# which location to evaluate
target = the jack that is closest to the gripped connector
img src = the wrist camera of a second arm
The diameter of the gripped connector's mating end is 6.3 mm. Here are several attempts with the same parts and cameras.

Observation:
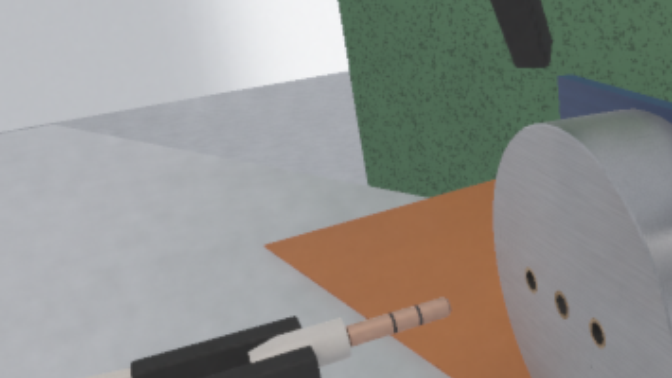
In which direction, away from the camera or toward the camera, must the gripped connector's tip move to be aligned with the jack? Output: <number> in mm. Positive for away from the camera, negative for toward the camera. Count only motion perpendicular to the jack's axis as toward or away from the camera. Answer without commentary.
0.0

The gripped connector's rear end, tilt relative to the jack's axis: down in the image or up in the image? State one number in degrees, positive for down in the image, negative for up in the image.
0

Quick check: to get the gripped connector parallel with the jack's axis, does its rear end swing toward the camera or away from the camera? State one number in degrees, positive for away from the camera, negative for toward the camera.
0

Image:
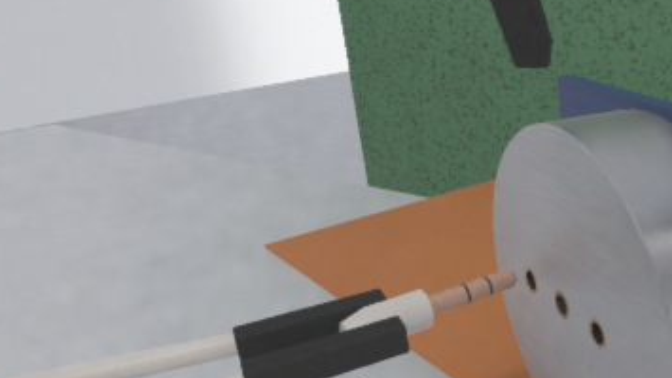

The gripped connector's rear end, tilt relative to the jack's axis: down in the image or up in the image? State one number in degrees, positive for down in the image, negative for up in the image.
3

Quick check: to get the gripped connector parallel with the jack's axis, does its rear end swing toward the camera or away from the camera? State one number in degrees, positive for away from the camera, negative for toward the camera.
5

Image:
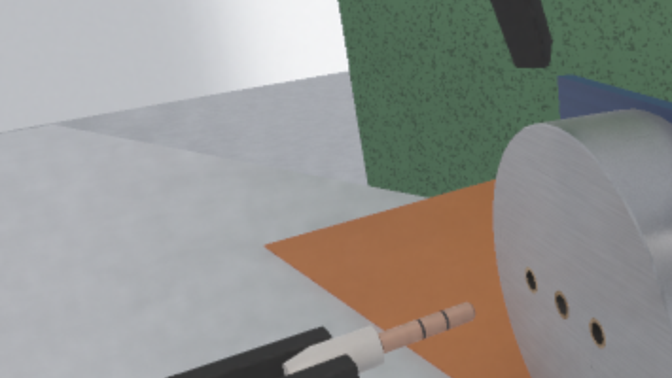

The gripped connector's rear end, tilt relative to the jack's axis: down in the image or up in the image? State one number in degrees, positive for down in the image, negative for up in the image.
2

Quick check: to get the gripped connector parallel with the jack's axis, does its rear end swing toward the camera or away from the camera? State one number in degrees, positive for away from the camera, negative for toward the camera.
5
